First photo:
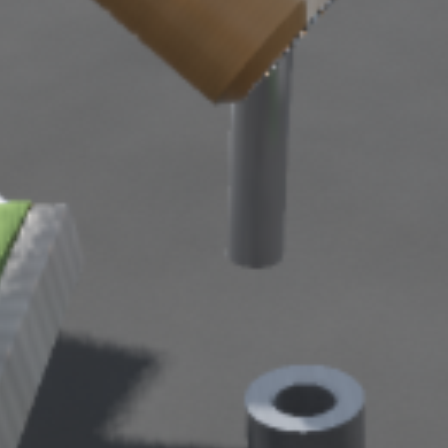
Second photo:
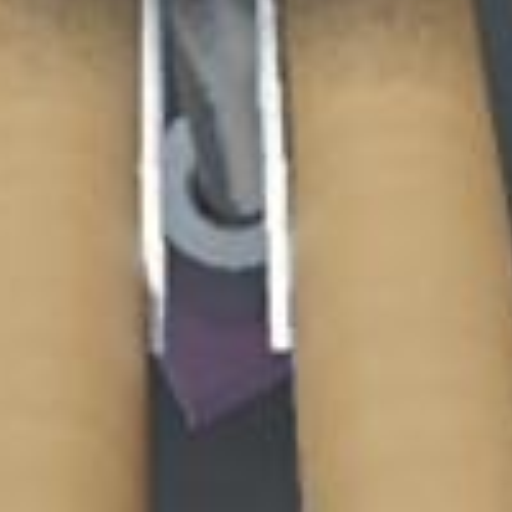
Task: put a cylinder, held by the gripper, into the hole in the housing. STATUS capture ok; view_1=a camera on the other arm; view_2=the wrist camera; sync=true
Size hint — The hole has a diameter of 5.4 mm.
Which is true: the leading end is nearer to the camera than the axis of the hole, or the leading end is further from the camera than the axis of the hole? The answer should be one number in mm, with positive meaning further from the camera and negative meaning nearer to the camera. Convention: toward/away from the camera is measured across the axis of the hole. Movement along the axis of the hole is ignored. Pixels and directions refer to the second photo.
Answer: -3.9

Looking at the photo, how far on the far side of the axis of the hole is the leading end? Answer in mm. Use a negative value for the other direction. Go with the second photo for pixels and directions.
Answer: -3.9

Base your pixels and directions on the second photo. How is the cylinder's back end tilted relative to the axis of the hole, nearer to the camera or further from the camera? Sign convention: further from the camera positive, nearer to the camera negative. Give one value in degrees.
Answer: +2.4

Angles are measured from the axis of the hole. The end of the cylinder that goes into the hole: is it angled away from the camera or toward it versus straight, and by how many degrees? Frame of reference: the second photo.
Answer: Toward the camera, 2.4°

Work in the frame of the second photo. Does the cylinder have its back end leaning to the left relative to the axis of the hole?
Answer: Yes

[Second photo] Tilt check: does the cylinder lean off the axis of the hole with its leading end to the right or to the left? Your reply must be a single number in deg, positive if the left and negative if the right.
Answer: -3.8
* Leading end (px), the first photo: (254, 255)
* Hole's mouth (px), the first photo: (304, 397)
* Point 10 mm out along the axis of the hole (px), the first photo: (301, 297)
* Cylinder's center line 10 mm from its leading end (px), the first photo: (258, 143)
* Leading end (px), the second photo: (240, 175)
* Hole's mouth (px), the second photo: (233, 182)
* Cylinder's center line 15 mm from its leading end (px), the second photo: (220, 75)
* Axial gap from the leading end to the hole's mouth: 13.5 mm
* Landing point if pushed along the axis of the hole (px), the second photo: (241, 246)
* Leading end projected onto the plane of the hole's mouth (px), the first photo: (260, 392)

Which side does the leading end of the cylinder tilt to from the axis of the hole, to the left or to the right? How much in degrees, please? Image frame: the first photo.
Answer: 3.6 degrees left

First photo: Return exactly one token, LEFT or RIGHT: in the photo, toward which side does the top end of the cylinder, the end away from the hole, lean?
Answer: RIGHT
